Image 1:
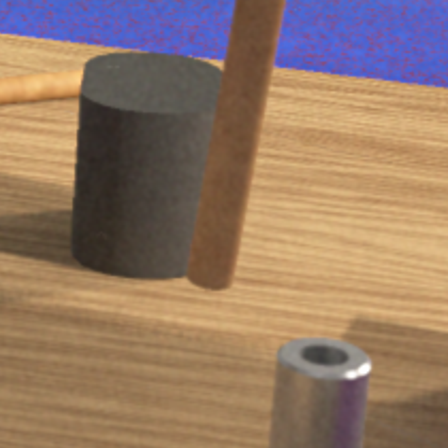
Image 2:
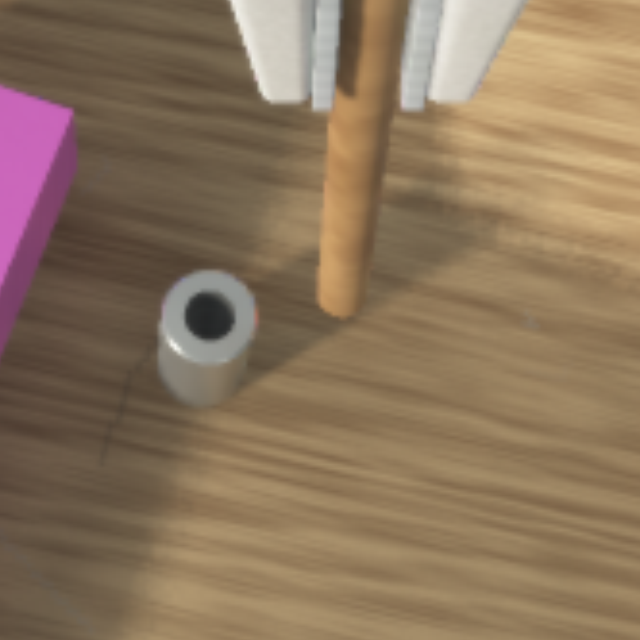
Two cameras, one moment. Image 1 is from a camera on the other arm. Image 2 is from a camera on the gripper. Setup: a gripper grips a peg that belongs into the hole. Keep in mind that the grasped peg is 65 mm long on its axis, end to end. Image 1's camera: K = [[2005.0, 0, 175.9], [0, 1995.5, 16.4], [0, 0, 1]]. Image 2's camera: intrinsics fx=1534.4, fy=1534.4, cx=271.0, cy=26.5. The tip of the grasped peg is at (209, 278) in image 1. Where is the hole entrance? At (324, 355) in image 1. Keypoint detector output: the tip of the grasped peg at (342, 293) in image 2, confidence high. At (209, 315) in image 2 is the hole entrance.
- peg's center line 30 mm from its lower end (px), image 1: (256, 24)
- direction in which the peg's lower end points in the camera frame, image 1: [-0.15, 0.93, 0.34]
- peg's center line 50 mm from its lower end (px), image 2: (368, 46)
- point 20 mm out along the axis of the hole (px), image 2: (219, 260)
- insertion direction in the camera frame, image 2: [-0.08, 0.43, 0.90]
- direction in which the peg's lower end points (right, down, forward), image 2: [0.00, 0.52, 0.85]
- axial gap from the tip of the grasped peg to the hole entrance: 8.3 mm
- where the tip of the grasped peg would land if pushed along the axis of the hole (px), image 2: (332, 314)
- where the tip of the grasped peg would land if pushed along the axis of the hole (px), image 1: (203, 349)
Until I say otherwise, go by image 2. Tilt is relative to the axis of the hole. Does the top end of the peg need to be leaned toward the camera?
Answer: Yes
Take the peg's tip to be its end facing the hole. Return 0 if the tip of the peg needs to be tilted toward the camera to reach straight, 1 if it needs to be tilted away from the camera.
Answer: 1
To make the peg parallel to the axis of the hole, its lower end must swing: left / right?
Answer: left
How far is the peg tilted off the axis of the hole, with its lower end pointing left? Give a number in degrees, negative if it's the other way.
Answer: -6
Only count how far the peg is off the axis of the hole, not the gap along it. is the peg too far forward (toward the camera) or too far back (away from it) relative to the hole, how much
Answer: too far back, 4.3 mm
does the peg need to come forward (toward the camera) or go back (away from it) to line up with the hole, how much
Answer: forward, 4.3 mm
